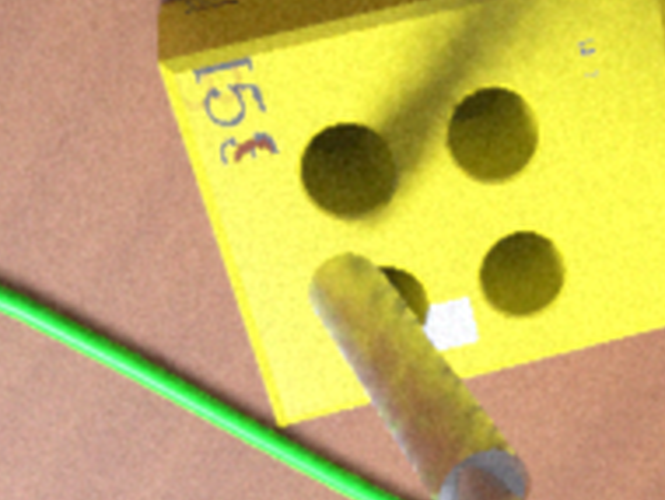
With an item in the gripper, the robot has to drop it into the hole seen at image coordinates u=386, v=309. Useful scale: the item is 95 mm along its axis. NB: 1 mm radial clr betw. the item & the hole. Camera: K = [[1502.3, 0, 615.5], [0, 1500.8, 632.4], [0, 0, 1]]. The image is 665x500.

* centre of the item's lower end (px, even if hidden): [344, 286]
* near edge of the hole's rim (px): [374, 268]
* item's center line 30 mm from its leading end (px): [438, 423]
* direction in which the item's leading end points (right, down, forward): [-0.41, -0.57, 0.71]
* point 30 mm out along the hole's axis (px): [423, 429]
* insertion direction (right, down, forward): [-0.24, -0.55, 0.80]
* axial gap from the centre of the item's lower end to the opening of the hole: 10 mm
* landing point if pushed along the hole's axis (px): [335, 253]
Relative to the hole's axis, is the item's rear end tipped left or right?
right
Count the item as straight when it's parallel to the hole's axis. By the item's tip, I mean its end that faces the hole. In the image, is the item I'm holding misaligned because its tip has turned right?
No
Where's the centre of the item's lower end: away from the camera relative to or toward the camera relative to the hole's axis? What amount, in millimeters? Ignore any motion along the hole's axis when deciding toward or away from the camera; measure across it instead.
toward, 8 mm
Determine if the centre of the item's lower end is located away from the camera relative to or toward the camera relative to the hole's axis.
toward
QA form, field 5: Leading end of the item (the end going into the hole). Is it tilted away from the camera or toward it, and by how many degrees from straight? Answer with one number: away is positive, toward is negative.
-5°
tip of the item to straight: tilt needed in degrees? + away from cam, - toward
+5°
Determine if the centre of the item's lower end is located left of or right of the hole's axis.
left
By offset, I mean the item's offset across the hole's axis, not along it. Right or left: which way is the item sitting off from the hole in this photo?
left
